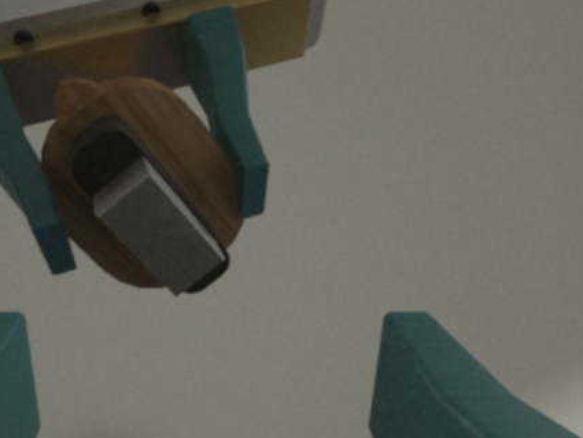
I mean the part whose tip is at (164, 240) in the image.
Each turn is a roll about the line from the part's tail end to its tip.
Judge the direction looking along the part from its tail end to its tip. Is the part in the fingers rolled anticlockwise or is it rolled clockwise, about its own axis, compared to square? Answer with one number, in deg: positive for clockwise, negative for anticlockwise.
+26
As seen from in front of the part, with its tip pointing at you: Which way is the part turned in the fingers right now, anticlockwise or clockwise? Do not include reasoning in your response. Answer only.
anticlockwise
